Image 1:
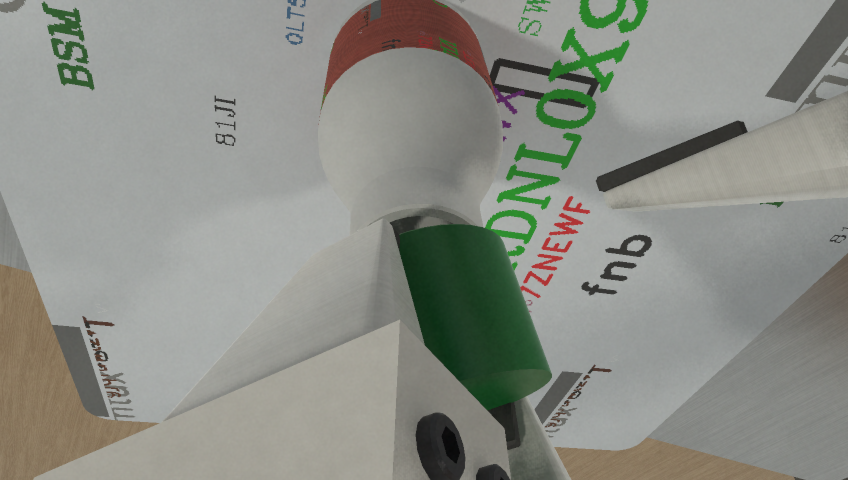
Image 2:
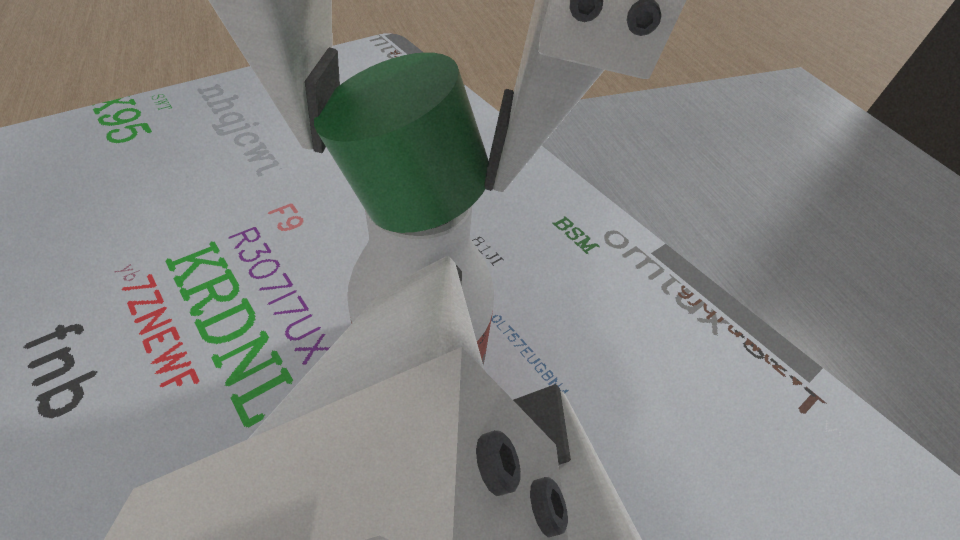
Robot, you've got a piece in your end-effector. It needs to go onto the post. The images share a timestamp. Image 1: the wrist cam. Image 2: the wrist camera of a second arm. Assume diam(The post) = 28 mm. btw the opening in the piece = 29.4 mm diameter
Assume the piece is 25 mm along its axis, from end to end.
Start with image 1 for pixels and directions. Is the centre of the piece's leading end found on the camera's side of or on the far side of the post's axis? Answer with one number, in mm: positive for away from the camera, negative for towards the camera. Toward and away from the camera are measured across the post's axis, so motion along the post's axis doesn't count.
-4
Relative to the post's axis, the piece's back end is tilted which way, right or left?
right
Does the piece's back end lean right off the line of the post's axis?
yes
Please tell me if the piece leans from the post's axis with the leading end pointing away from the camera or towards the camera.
towards
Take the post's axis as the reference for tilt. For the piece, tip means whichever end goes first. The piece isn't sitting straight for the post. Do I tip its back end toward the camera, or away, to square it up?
Toward
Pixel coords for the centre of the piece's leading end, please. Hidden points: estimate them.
(421, 270)
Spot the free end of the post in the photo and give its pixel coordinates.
(418, 259)
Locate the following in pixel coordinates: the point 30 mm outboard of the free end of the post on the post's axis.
(426, 393)
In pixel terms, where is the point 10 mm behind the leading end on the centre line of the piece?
(434, 319)
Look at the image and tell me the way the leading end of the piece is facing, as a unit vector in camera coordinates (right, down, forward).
[-0.24, -0.85, 0.47]
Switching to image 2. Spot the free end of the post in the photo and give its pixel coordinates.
(418, 198)
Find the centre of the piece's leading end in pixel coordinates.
(428, 186)
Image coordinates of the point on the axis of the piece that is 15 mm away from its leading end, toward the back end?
(404, 134)
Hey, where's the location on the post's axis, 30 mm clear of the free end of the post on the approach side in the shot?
(415, 91)
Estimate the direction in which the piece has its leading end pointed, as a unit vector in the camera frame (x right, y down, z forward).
[0.27, 0.63, 0.73]
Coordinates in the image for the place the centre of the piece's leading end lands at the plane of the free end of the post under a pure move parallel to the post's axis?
(428, 205)
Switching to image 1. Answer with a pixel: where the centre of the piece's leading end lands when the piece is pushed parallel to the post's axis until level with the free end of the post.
(419, 246)
